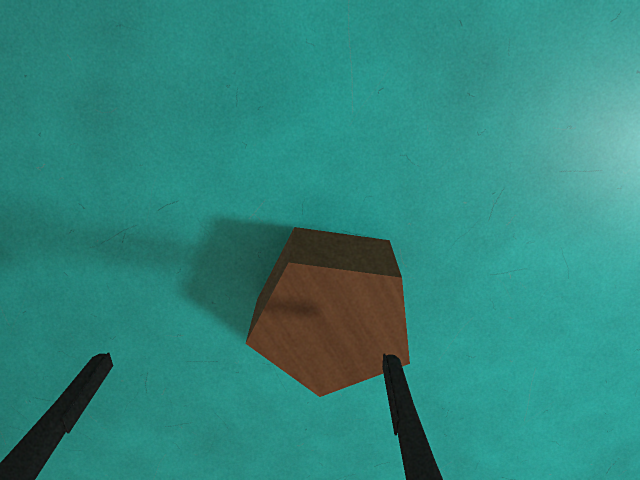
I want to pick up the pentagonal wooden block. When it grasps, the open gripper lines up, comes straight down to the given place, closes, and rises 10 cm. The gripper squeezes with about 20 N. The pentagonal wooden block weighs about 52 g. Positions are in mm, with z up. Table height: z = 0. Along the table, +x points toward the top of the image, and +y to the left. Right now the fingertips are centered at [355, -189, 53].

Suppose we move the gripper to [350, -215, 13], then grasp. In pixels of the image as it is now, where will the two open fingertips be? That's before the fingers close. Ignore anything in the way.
[222, 300] and [432, 300]

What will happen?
It's held firmly, and lifts cleanly.

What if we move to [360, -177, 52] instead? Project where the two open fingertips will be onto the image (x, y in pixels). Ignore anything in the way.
[75, 342] and [347, 343]

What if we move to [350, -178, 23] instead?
[123, 314] and [344, 314]
